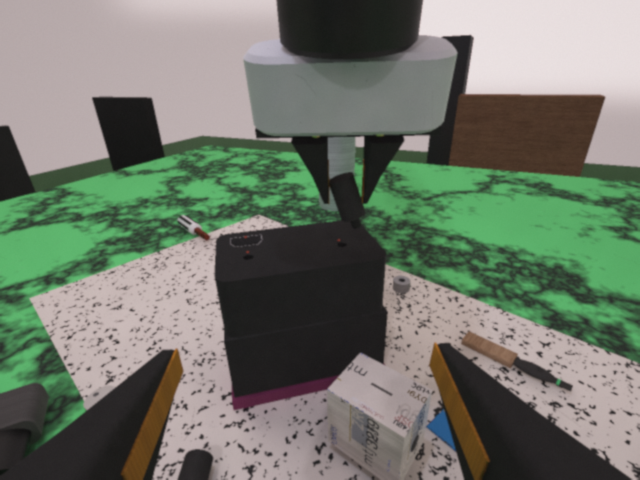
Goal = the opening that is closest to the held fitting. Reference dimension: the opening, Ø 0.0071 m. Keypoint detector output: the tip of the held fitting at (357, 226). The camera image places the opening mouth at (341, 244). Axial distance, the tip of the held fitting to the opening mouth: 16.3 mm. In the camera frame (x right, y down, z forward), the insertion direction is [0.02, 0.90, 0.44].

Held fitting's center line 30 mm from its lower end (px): (343, 186)
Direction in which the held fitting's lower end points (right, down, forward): [0.34, 0.85, 0.40]
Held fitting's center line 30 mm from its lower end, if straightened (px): (358, 184)
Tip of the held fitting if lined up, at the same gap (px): (341, 223)
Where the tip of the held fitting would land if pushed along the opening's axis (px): (356, 247)
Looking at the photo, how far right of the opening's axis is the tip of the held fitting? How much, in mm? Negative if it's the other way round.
+10.8
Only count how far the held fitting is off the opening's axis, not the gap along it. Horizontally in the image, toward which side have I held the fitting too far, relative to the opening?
The right.
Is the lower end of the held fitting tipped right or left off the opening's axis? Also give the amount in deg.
Right, 19°
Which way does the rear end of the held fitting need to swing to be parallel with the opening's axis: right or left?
Right
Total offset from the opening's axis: 11.5 mm
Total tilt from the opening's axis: 19°
